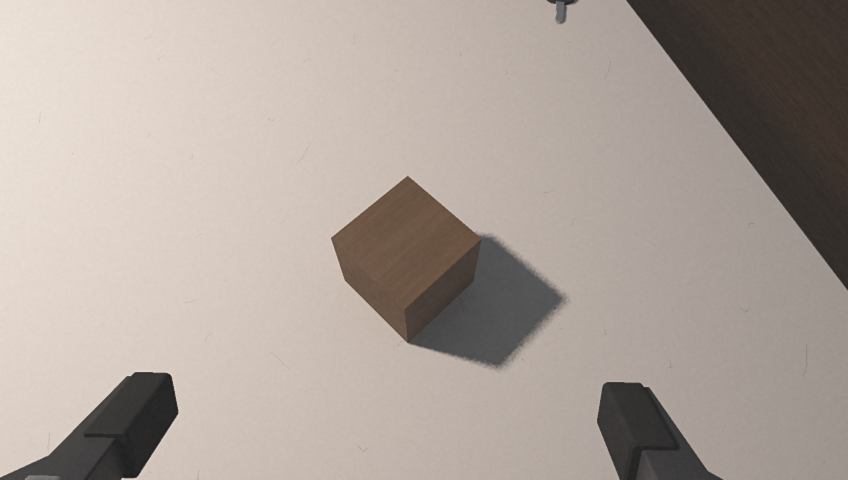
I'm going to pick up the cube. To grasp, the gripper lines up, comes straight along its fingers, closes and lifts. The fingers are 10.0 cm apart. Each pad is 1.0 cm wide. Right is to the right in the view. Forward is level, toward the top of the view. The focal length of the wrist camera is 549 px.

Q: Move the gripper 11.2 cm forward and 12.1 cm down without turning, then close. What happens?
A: It's held firmly, and lifts cleanly.
